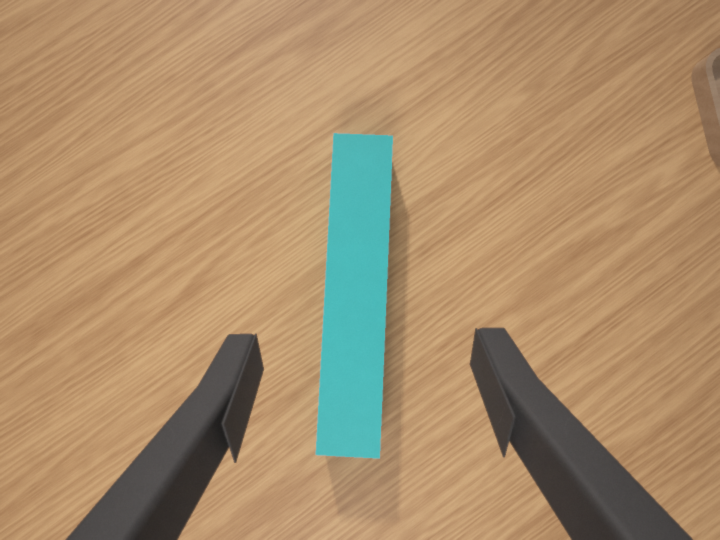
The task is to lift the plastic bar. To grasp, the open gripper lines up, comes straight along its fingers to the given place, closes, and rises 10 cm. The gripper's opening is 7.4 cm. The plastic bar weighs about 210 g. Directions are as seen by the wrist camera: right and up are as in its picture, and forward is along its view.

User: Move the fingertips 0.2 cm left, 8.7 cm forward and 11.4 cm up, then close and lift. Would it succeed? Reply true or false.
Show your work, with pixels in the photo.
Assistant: Open fingertips: (296, 122) and (423, 118)
Their height above the table: 5.4 cm
Way in: clear.
Between the pads: nothing. They close 3.3 cm to the side of it.
Answer: false
